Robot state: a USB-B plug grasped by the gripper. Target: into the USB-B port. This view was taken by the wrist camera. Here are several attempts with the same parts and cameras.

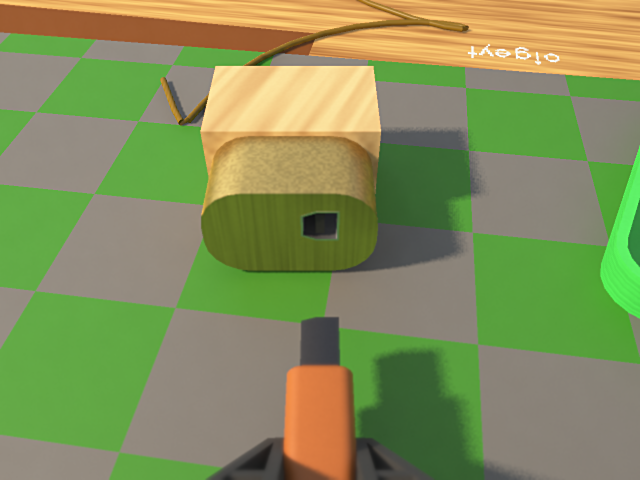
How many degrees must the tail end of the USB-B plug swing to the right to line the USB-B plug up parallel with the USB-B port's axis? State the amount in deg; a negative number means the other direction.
0.0
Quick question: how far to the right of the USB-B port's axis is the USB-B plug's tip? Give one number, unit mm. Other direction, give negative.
0.0
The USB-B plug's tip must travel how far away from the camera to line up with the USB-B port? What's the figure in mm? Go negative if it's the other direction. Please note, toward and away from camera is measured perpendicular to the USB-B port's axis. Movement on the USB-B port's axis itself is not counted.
0.0
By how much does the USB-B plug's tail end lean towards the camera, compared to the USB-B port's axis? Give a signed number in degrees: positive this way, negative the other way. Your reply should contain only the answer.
0.0
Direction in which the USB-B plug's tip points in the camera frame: [0.00, -0.73, 0.68]

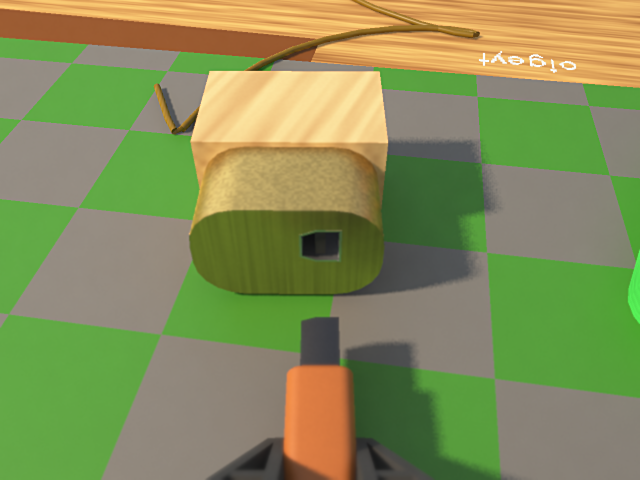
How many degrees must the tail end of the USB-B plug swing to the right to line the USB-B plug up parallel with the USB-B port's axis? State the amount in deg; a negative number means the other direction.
-0.5
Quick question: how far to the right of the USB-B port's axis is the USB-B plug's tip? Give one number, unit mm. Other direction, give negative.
0.1
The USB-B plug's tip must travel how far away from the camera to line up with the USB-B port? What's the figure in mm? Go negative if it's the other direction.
-6.3
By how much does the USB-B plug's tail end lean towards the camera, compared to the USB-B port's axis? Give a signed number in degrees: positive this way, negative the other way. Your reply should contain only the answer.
-0.9
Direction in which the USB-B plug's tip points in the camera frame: [0.00, -0.73, 0.68]

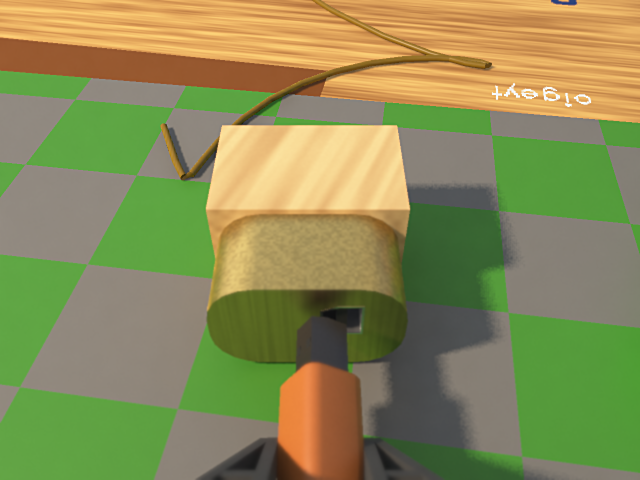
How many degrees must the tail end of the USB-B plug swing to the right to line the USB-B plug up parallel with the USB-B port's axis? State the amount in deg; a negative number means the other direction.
0.0
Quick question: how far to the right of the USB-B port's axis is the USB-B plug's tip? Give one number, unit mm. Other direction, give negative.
-4.4
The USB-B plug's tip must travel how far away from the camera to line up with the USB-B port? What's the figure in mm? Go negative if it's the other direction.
1.8
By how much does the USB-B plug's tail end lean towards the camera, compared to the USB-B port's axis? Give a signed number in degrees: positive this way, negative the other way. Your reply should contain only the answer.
0.0
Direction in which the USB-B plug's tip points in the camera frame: [0.00, -0.73, 0.68]

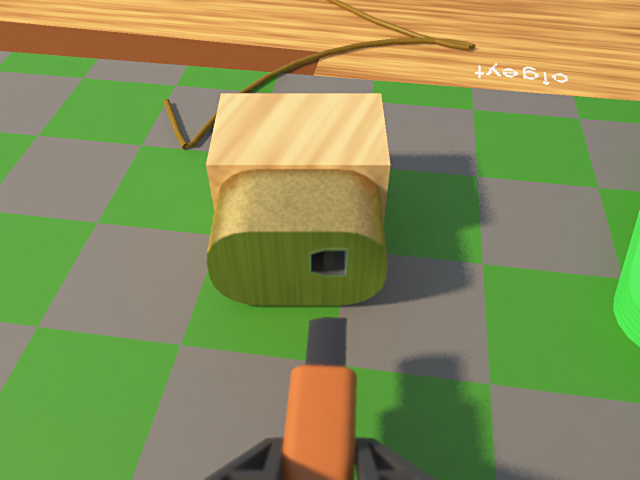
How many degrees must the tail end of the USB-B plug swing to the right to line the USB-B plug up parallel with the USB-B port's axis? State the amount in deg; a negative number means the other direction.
3.8
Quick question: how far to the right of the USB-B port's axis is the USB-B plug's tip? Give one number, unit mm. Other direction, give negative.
-0.2
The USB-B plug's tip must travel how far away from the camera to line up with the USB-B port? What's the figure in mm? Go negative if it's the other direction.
3.7
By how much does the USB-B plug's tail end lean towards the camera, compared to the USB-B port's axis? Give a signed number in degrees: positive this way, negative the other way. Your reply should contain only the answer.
0.1
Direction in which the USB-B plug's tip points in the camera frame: [0.07, -0.73, 0.68]

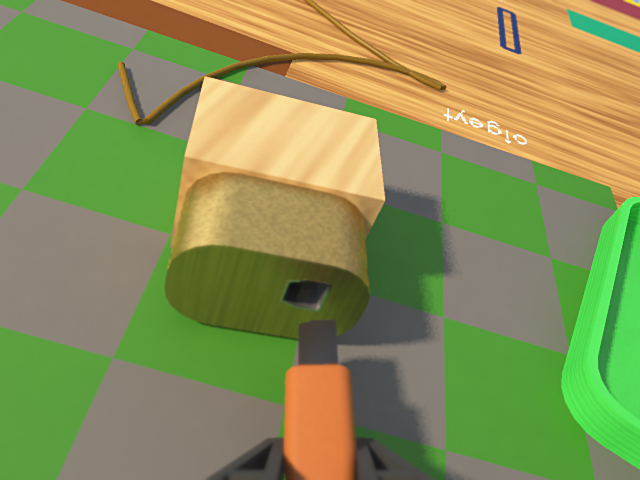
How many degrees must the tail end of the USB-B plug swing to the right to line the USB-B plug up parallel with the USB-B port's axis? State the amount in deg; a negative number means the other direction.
-1.1
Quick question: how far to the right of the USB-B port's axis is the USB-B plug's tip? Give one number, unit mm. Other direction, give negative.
2.6
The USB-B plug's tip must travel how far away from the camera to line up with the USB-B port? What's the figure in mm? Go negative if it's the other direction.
-3.7
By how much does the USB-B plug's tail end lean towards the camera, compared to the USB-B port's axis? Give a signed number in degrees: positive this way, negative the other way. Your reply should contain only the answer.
4.1
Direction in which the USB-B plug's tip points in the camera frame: [-0.02, -0.68, 0.73]
